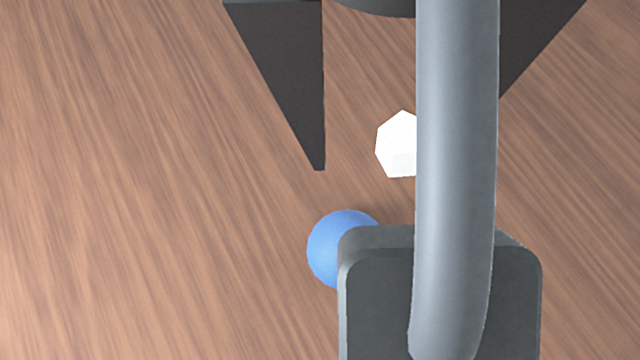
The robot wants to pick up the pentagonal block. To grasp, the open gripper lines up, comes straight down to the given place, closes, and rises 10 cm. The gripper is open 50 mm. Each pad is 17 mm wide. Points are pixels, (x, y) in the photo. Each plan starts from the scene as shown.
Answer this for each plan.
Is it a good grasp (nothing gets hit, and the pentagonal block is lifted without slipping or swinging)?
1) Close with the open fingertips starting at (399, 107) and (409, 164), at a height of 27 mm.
Yes
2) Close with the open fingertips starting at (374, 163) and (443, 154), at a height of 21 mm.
Yes
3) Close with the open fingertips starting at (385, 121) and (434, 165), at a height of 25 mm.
Yes
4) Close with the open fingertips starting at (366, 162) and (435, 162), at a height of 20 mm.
Yes
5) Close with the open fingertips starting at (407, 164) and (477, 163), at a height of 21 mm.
No
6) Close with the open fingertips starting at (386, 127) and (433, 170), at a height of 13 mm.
Yes
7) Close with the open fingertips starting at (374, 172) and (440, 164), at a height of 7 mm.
Yes
